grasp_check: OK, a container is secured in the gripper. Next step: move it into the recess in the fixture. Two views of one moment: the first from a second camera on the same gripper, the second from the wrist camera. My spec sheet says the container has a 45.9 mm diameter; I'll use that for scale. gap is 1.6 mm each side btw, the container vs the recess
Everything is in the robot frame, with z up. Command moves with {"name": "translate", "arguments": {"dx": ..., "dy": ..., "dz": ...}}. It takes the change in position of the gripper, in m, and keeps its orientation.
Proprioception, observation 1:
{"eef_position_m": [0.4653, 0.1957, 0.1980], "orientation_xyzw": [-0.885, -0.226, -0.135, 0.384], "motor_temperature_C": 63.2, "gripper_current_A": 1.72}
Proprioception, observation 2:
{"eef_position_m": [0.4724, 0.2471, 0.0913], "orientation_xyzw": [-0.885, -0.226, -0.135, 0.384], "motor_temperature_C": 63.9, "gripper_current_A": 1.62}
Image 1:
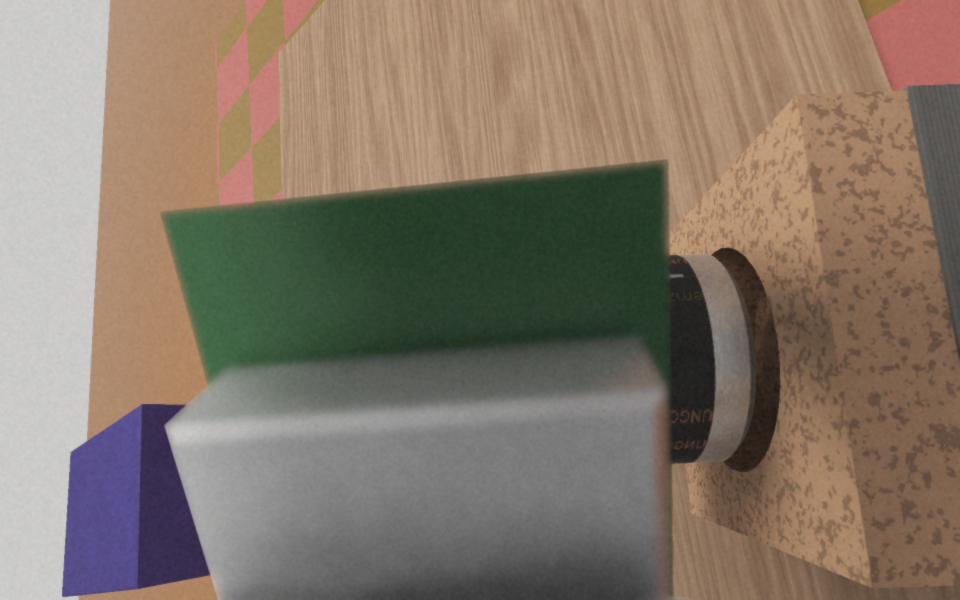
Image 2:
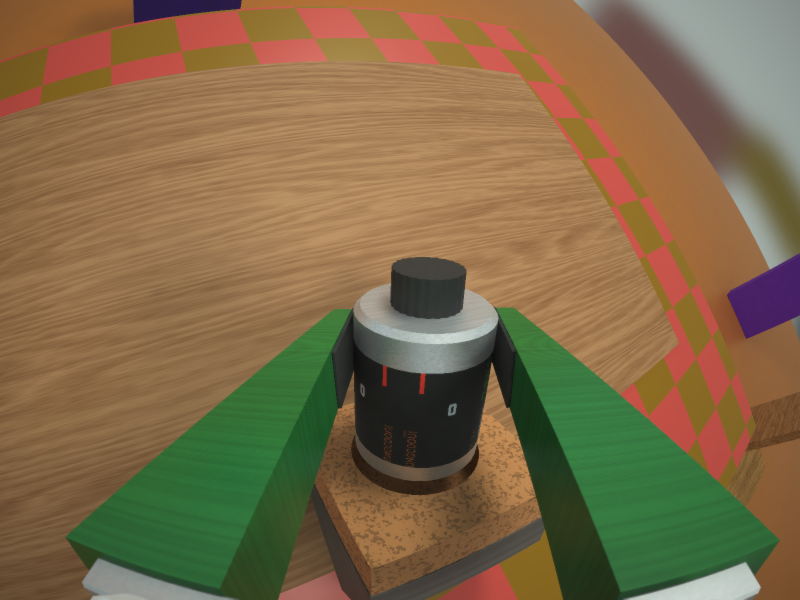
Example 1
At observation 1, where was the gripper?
[0.4653, 0.1957, 0.1980]
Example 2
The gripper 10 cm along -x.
{"name": "translate", "arguments": {"dx": -0.1000, "dy": 0.0000, "dz": 0.0000}}
